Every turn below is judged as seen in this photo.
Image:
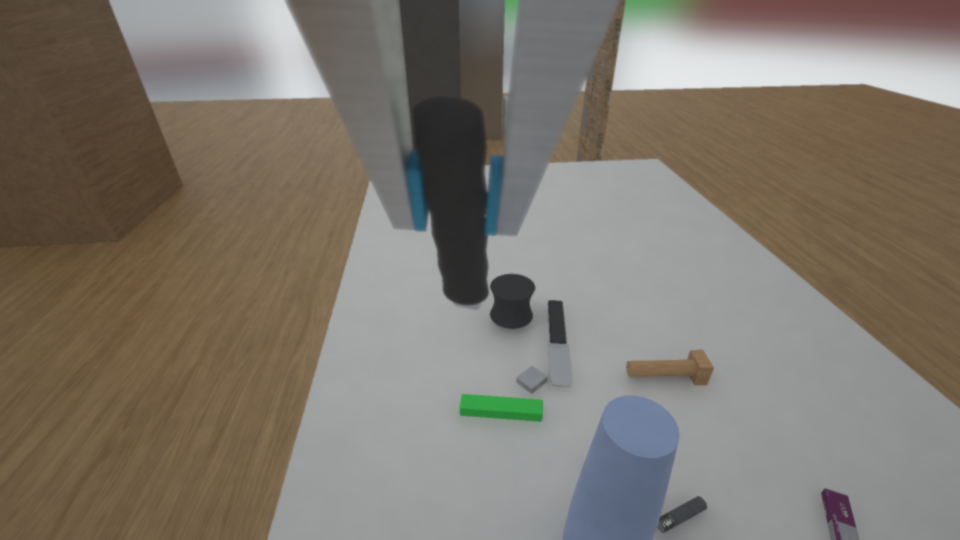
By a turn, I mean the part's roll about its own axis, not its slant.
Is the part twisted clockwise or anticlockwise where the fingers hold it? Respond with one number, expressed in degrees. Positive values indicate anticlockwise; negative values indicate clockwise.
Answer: -9
